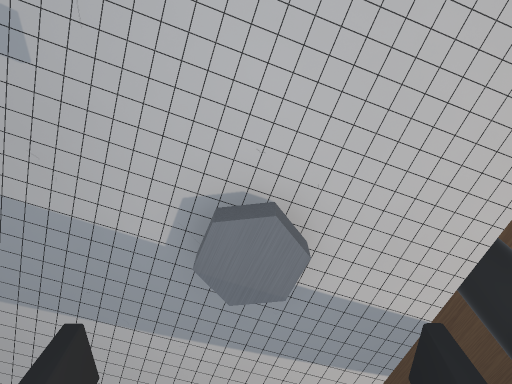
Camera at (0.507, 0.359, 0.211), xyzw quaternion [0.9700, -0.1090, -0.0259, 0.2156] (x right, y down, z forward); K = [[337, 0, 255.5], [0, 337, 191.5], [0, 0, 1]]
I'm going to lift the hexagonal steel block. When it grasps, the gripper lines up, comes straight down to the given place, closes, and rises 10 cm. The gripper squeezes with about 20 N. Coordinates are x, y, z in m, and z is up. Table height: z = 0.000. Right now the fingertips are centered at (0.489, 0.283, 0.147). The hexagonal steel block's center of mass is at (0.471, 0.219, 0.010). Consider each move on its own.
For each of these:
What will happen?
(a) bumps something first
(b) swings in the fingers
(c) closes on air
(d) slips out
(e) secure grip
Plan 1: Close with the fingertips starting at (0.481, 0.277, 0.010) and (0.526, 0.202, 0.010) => d
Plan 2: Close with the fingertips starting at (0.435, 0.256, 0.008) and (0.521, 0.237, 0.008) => d
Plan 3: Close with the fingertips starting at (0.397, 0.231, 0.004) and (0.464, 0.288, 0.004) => c
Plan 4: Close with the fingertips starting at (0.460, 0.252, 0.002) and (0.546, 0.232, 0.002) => a
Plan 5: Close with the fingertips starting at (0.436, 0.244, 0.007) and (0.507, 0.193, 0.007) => e
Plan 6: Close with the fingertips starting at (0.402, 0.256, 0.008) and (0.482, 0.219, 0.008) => a
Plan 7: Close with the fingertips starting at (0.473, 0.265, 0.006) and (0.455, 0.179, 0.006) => e
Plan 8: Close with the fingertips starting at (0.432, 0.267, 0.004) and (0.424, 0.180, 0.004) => d
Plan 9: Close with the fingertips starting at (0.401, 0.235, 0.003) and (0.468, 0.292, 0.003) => c
